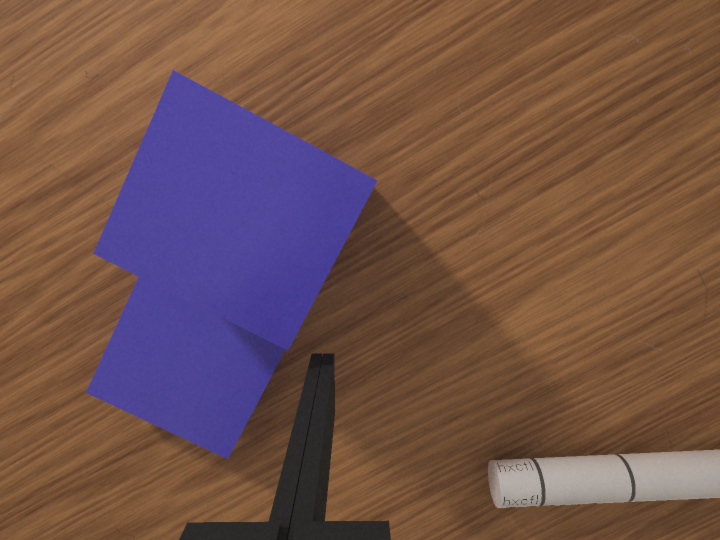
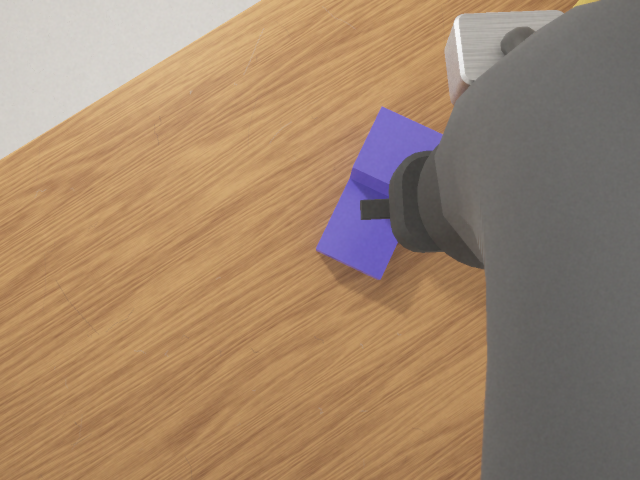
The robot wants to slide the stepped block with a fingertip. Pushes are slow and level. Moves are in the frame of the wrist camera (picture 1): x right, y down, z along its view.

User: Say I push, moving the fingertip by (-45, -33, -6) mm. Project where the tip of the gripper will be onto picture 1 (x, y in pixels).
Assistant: (156, 265)

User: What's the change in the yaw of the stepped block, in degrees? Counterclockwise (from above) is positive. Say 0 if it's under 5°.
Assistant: 0

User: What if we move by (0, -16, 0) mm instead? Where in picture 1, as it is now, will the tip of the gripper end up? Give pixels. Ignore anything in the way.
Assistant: (323, 324)

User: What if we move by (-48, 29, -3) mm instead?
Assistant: (151, 487)
